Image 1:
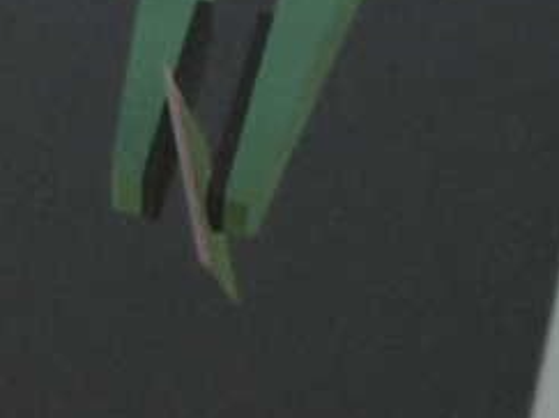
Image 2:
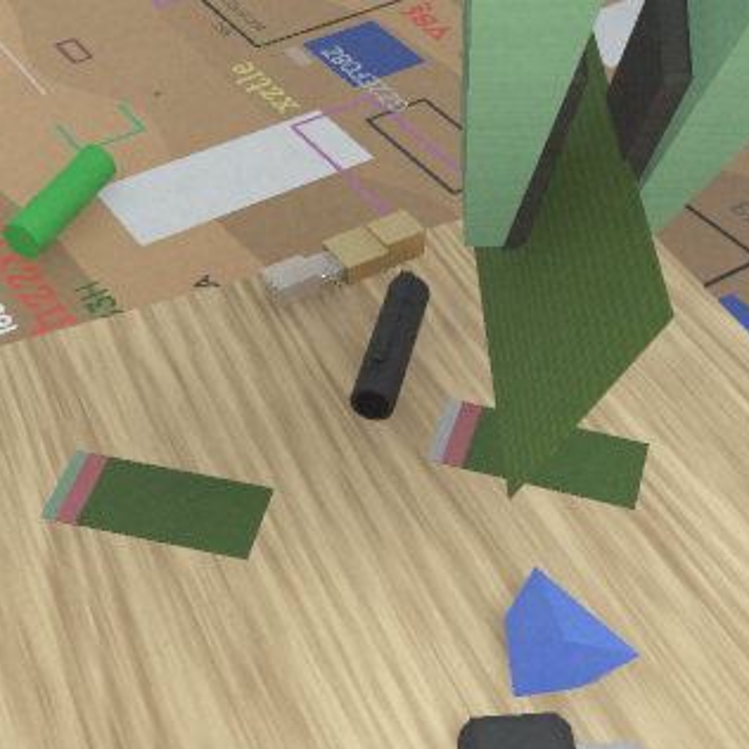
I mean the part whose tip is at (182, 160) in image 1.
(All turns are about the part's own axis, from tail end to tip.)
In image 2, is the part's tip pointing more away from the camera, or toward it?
Away
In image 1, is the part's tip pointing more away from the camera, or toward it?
Toward
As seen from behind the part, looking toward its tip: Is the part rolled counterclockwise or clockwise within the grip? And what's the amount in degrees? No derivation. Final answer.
24° clockwise
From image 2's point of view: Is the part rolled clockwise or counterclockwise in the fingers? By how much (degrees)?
24° clockwise
